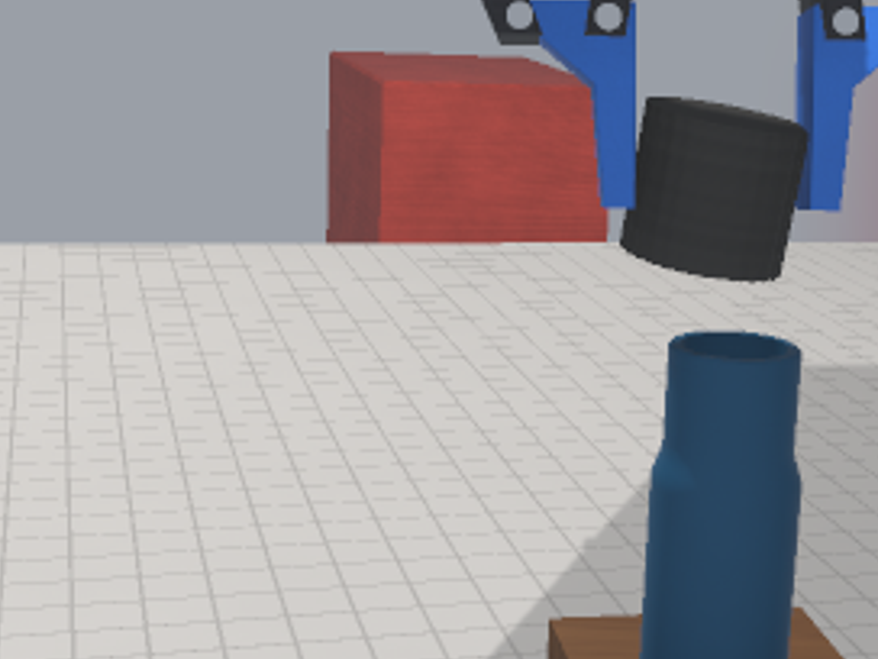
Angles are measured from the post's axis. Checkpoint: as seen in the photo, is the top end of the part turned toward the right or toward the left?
right

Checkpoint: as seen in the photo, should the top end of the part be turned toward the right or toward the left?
left

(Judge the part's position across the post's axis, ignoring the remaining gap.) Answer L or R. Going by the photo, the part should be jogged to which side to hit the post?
R
